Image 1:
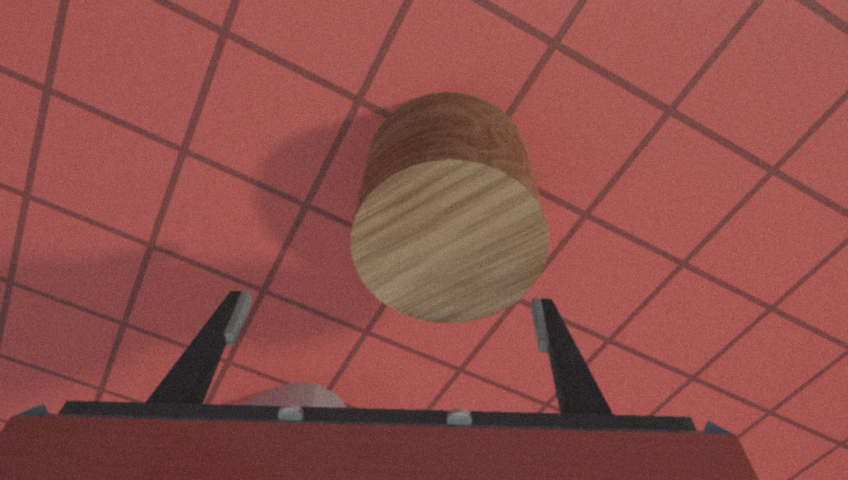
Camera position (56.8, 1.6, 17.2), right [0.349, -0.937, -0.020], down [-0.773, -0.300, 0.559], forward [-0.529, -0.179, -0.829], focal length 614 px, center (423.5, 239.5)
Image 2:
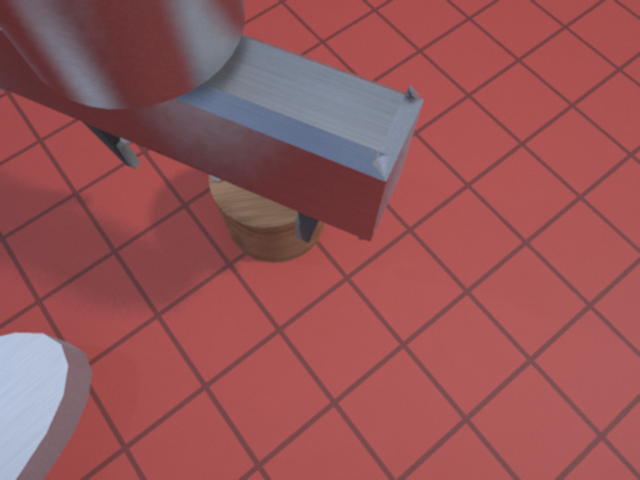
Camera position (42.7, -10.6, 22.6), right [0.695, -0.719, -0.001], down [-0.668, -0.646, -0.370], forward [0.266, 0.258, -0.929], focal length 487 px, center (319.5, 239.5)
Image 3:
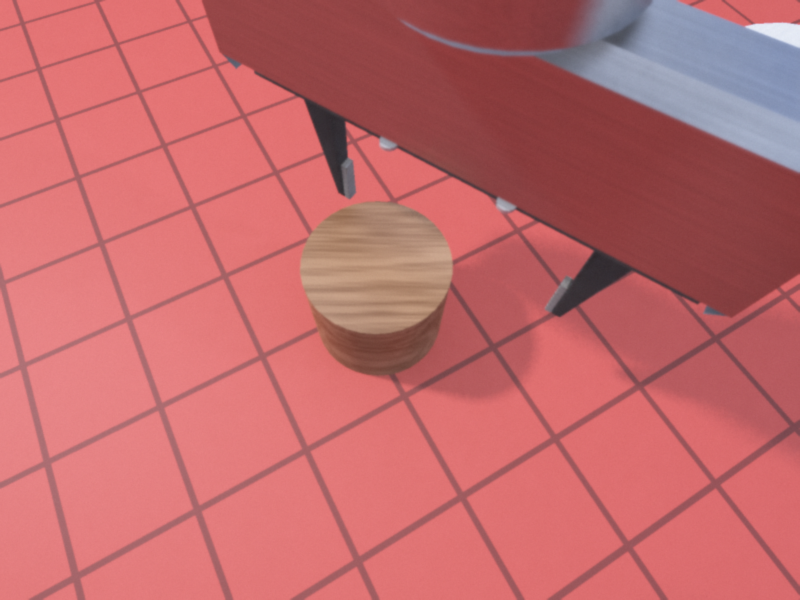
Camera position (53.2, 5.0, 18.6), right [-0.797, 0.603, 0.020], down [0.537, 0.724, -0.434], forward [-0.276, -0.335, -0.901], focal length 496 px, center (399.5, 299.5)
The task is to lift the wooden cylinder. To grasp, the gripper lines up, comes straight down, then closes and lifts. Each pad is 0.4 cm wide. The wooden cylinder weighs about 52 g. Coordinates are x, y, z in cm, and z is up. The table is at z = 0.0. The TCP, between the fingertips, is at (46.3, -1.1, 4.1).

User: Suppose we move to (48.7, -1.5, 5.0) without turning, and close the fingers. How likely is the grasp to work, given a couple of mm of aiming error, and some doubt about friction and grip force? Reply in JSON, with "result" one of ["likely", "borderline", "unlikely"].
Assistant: {"result": "unlikely"}

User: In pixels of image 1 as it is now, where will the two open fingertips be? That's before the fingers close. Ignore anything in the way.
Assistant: (279, 252) and (594, 259)

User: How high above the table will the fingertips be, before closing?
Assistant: 5.0 cm
